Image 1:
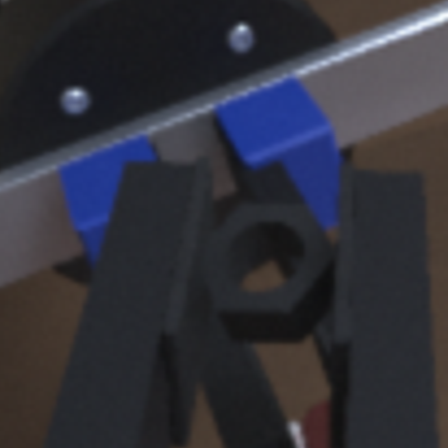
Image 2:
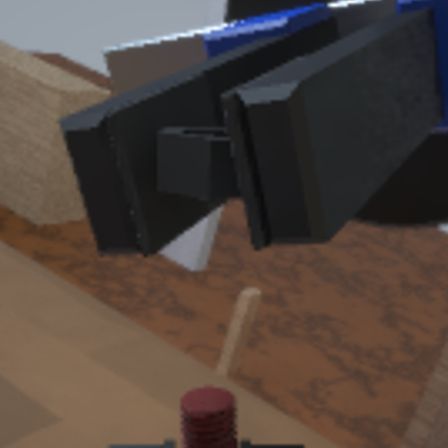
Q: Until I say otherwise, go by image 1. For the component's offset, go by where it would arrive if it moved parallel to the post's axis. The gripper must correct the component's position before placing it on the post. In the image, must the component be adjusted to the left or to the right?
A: To the right
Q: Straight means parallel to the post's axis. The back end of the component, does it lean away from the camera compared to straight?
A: No
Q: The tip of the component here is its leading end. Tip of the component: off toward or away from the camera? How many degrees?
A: Away, 6°
